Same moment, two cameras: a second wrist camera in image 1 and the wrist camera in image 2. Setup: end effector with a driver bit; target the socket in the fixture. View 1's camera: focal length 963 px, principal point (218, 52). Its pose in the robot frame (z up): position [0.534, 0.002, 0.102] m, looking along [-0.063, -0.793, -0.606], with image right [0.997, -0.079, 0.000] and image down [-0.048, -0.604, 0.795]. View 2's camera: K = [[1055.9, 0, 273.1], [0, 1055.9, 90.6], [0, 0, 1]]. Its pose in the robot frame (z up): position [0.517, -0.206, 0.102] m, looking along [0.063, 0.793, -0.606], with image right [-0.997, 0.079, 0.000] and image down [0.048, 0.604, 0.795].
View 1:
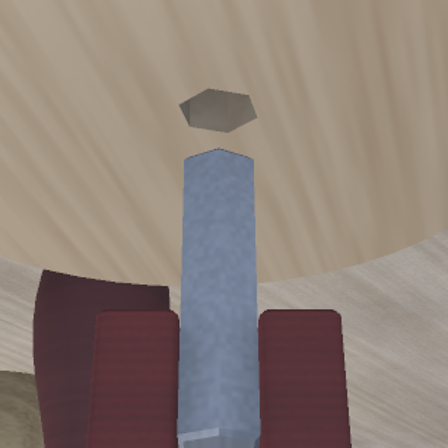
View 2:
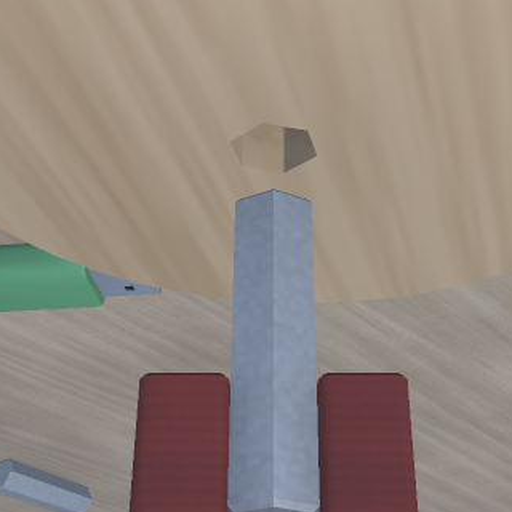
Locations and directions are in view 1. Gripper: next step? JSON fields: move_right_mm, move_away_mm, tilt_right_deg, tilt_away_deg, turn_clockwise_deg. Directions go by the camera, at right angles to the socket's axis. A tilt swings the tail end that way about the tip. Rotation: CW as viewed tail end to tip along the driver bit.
{"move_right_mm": 0.0, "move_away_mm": 0.0, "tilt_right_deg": 0, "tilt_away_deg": 0, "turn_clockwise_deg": -14}
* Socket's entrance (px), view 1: (218, 111)
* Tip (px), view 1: (218, 165)
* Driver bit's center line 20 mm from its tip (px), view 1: (218, 318)
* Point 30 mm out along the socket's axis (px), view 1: (218, 333)
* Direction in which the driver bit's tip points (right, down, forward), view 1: [0.00, -0.80, 0.61]
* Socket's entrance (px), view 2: (274, 148)
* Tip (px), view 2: (273, 208)
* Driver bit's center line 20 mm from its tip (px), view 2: (273, 377)
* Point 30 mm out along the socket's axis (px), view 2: (274, 394)
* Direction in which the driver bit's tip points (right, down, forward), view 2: [0.00, -0.80, 0.61]
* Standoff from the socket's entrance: 0.82 cm
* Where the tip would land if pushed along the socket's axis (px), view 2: (273, 148)
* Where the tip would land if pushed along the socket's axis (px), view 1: (218, 111)
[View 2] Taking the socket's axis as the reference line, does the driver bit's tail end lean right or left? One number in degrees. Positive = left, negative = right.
0.0
